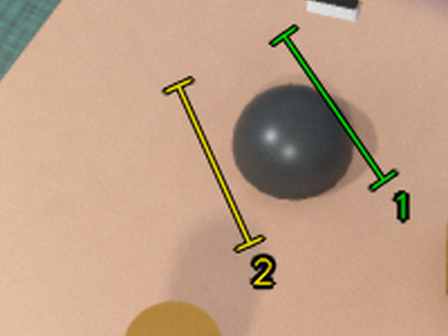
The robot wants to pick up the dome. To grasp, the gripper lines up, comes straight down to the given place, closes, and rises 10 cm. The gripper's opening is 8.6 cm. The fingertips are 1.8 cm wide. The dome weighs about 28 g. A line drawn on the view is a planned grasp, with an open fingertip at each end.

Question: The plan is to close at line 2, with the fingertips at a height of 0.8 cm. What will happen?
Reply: The fingers miss it, and close on air.
